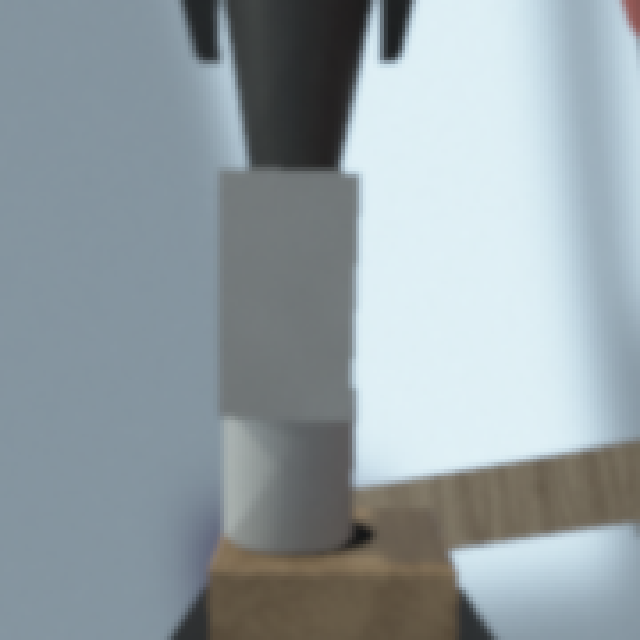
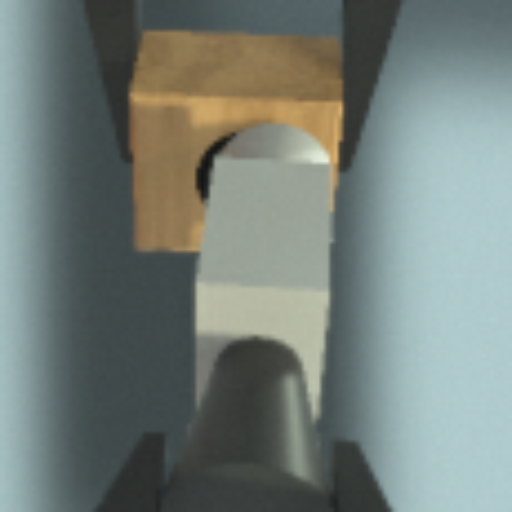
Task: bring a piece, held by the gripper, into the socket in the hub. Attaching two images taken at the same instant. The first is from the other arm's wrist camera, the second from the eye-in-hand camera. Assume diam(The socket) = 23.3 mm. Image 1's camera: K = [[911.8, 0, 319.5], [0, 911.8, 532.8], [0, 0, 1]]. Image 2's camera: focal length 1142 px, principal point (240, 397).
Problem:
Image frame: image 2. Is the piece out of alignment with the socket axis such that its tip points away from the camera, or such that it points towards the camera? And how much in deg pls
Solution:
1° towards
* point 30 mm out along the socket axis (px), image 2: (248, 269)
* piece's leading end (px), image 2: (274, 170)

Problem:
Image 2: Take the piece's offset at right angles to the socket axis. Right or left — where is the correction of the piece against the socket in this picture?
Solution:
Left

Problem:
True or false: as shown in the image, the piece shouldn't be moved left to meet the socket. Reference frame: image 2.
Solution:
False

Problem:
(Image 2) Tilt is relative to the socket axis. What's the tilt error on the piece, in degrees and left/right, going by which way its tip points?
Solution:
2° right
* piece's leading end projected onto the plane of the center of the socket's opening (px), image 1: (288, 538)
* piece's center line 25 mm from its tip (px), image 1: (290, 394)
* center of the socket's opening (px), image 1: (311, 533)
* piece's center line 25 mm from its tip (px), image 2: (268, 245)
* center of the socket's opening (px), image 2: (253, 181)

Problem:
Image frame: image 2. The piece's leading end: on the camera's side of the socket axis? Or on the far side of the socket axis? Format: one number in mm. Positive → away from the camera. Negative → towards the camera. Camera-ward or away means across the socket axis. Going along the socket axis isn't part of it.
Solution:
-2.9
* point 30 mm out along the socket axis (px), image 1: (310, 366)
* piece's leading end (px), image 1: (288, 535)
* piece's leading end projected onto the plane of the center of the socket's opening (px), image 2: (274, 169)
